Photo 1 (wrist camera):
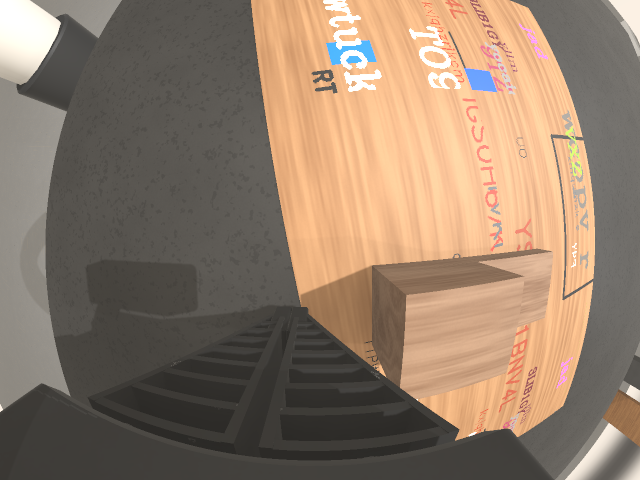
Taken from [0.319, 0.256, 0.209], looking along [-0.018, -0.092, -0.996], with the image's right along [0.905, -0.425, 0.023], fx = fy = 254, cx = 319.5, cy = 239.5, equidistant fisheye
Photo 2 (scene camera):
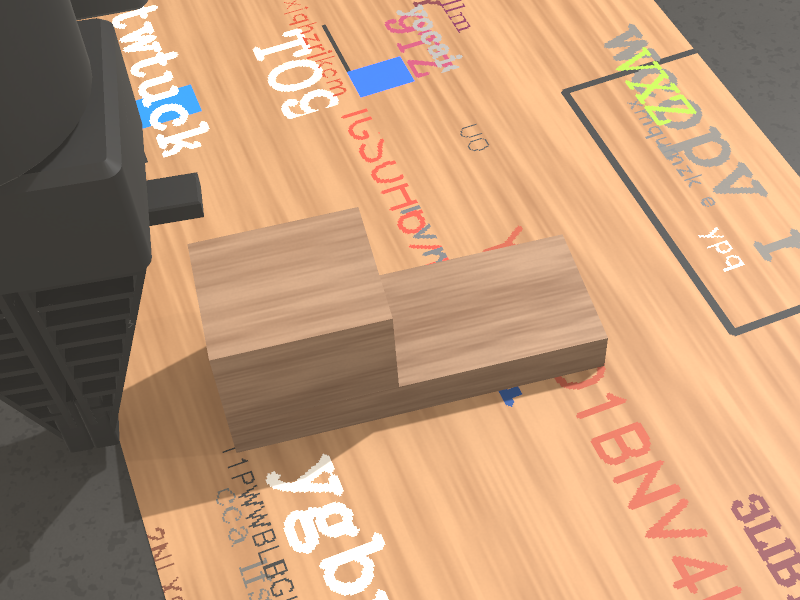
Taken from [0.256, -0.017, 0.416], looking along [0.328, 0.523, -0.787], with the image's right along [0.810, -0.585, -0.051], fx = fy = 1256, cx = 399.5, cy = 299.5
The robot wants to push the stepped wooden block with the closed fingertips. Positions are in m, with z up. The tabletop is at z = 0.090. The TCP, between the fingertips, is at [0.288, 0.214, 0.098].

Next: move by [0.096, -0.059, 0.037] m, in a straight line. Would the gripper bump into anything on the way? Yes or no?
Yes
